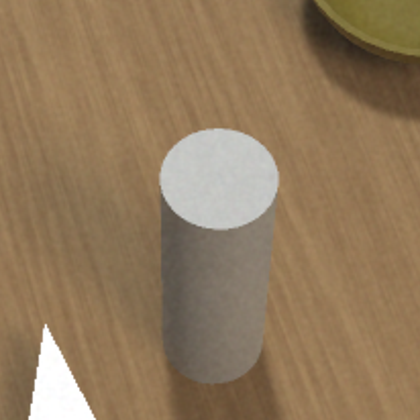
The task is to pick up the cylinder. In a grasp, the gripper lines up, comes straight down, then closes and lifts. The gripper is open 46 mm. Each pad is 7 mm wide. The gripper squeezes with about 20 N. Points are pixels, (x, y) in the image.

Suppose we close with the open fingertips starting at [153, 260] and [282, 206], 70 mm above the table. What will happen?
It's held firmly, and lifts cleanly.
